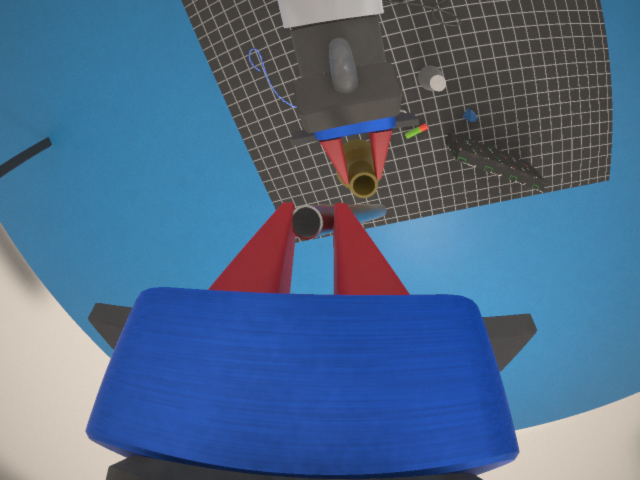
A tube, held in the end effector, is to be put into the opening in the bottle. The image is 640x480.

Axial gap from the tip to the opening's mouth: 31.6 mm

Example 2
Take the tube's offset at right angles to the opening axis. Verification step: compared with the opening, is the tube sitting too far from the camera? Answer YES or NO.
YES

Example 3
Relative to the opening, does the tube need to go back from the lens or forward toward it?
Forward toward the lens, 11.1 mm.
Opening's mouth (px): (364, 185)
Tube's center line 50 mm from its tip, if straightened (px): (390, 245)
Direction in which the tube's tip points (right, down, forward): [0.32, -0.11, 0.94]

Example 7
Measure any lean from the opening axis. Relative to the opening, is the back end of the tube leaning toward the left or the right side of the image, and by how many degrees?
Toward the left side, 9 degrees

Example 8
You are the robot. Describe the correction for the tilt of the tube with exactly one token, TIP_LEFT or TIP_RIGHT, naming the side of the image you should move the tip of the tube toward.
TIP_LEFT
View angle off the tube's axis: 8°

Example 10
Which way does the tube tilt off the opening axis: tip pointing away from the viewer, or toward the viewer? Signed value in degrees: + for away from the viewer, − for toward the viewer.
31

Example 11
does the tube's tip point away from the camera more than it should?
yes
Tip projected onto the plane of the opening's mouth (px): (374, 193)
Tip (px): (379, 210)
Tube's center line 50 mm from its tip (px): (369, 212)
